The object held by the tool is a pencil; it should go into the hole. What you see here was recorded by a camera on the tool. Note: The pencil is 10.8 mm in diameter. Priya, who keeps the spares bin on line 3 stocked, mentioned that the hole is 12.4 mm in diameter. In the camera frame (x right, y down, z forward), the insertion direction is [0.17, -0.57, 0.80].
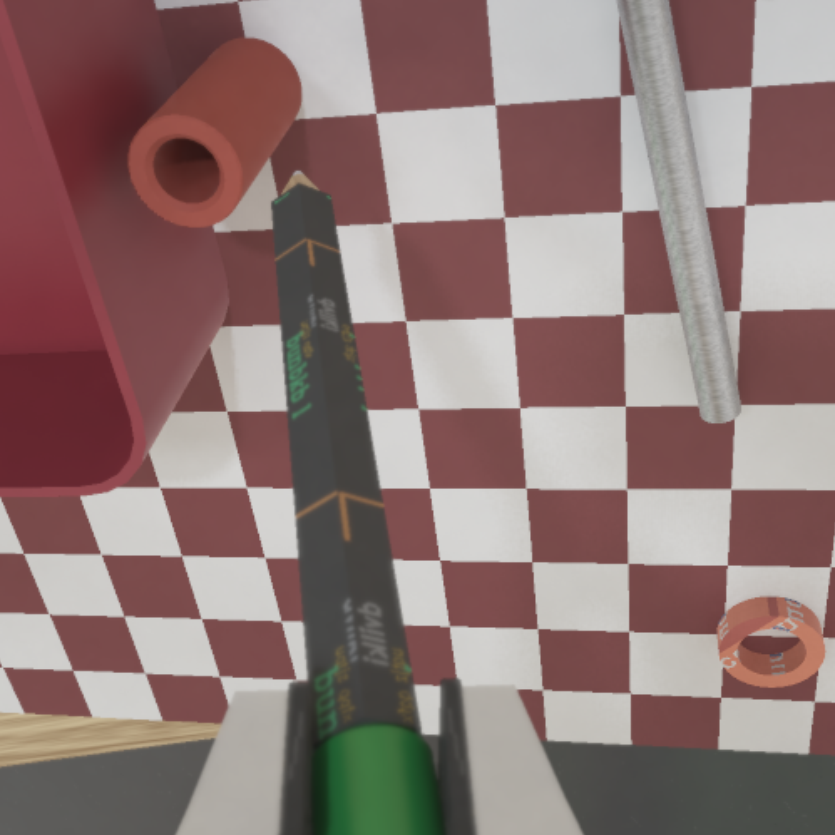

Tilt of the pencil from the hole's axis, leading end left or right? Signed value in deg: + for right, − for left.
-17
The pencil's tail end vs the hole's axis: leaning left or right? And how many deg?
17° right
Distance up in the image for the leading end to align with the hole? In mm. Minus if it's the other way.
-5.3
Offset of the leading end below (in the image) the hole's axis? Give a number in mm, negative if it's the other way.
-5.3
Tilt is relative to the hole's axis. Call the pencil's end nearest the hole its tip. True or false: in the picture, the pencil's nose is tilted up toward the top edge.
True
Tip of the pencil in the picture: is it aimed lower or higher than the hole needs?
higher
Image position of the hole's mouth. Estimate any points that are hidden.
(184, 173)
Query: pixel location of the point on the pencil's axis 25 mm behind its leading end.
(307, 247)
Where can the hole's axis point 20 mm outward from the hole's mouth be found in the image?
(145, 222)
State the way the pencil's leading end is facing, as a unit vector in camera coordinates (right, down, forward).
[-0.12, -0.61, 0.78]
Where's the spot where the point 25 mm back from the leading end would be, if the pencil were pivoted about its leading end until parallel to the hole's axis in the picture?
(258, 240)
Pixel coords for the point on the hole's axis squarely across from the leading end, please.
(169, 193)
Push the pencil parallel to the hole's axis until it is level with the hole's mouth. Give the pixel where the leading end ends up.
(309, 154)
